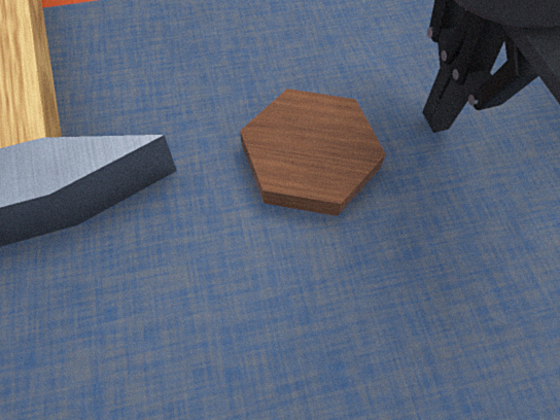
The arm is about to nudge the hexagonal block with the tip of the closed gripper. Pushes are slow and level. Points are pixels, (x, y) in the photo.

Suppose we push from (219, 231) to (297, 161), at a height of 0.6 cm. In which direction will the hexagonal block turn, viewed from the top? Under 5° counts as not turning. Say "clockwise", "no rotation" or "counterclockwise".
no rotation
